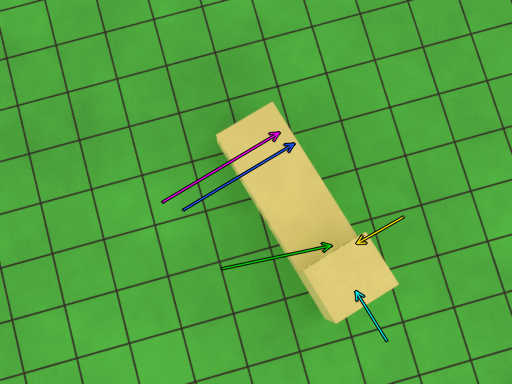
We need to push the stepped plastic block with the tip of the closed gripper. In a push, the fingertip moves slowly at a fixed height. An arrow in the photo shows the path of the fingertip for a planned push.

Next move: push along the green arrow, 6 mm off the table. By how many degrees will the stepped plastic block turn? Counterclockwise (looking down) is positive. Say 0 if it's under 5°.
17
